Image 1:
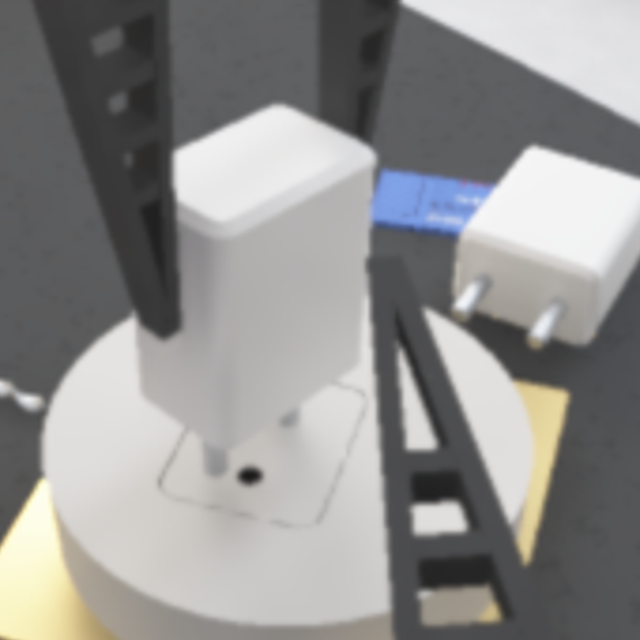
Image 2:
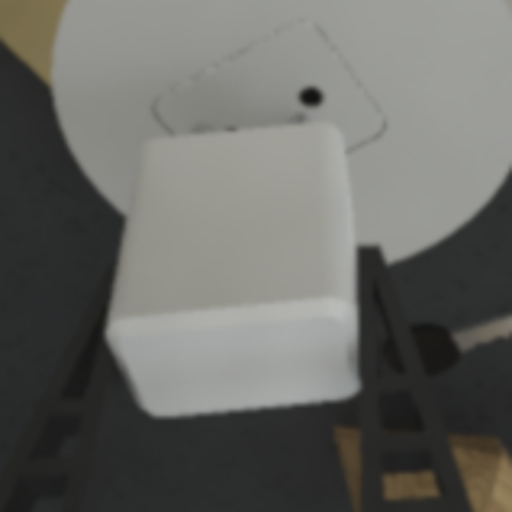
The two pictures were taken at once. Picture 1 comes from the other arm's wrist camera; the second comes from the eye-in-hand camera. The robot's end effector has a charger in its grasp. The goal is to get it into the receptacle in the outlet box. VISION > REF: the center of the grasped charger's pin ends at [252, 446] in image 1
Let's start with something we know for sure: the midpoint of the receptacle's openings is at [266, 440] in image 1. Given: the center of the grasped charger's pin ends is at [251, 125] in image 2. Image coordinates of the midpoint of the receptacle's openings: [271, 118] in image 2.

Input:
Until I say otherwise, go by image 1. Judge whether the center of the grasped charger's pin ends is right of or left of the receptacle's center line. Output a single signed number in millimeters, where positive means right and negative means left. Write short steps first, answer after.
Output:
Tip at [252, 446], receptacle at [266, 440]
Gap along the axis ≈ 1.5 mm
Pushed straight in, it lands at [252, 451]
Its miss has a component of 13.7 px left
Scale that way ≈ 5.4 px/mm
Offset = 13.7 / 5.4 = 2.5 mm
Answer: -2.5
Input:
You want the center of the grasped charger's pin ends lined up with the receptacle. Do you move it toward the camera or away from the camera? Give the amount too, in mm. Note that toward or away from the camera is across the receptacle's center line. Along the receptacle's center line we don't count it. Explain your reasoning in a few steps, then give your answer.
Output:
Image 1: tip at [252, 446], receptacle at [266, 440]
Image 2: tip at [251, 125], receptacle at [271, 118]
Let g be the gap along the axis, d the offset away from image 1's camera, and s the offset to the right in image 1
s ≈ -2.5 mm
In image 1 it looks -0.9 mm out along the axis: 0.71 g + 0.71 d + 0.01 s = -0.9
In image 2 it looks 1.8 mm out along the axis: 0.61 g - 0.67 d + 0.41 s = 1.8
Solving: g = 1.6 mm, d = -2.8 mm
Answer: away, 2.8 mm
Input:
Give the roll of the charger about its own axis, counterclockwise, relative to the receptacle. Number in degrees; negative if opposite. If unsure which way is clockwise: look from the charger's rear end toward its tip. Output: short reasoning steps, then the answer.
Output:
Across its tip, its midline runs from [206, 477] to [296, 416]
Matched to the receptacle, that would run from [231, 487] to [272, 406]
So it's rolled about 26° clockwise
Answer: -26
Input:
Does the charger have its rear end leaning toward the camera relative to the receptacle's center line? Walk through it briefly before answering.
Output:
If it were straight, the charger would be seen about 45° from end-on
It's seen about 47° from end-on
Its rear end leans 47 - 45 = 2° away from the camera, so its tip points toward the camera
Answer: no
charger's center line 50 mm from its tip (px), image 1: [251, 217]
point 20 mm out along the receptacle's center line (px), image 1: [265, 360]
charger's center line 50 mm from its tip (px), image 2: [243, 314]
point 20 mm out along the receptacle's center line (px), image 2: [265, 185]
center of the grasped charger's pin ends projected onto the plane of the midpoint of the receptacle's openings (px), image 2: [252, 120]
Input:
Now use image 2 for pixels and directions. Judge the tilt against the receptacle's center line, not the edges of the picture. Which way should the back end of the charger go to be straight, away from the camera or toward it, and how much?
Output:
Away from the camera, 2 degrees.
